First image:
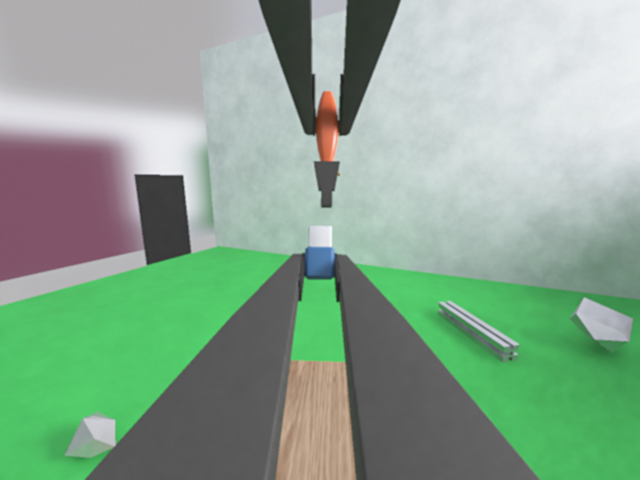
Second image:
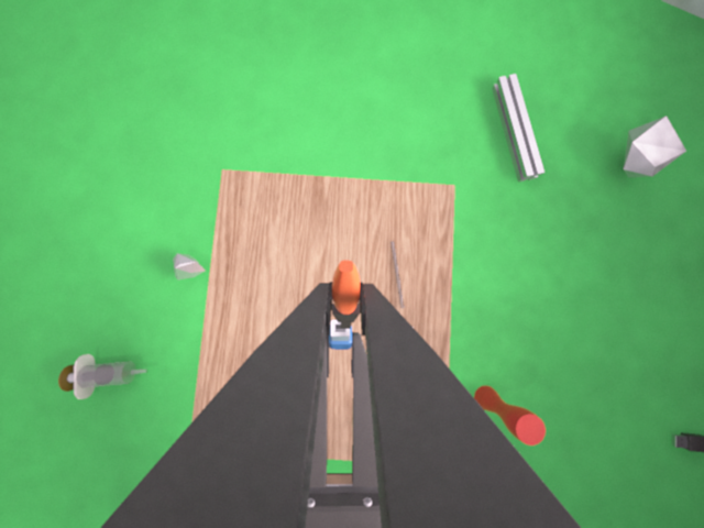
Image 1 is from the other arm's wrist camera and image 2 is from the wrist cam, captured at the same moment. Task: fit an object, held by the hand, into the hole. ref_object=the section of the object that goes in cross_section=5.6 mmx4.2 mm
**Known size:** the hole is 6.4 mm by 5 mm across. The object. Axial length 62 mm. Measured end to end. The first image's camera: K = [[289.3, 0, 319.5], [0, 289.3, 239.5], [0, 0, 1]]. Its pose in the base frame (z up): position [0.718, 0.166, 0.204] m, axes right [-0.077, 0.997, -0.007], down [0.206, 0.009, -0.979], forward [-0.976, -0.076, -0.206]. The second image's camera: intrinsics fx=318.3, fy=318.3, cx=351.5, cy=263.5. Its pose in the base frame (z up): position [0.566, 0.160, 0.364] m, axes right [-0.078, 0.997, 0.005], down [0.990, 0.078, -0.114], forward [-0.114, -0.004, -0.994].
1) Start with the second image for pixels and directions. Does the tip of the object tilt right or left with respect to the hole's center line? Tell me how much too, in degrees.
right, 0.4°
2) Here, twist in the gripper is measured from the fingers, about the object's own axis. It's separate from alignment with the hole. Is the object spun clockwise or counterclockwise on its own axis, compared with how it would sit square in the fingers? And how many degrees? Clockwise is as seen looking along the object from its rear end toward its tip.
0.0°
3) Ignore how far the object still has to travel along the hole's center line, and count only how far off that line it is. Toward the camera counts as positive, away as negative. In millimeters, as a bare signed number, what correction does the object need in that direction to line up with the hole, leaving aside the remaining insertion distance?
-2
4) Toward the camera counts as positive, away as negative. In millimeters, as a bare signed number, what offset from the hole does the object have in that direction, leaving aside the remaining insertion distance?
2
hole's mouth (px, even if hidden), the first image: (320, 228)
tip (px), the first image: (326, 207)
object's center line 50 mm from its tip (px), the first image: (327, 114)
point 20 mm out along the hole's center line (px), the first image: (320, 188)
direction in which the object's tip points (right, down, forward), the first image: [-0.01, 0.98, -0.22]
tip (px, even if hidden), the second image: (345, 325)
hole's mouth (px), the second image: (340, 328)
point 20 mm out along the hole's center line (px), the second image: (340, 315)
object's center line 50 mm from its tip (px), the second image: (346, 281)
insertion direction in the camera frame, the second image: [-0.03, 0.50, 0.87]
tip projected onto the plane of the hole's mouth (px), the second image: (345, 331)
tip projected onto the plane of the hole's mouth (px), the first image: (326, 227)
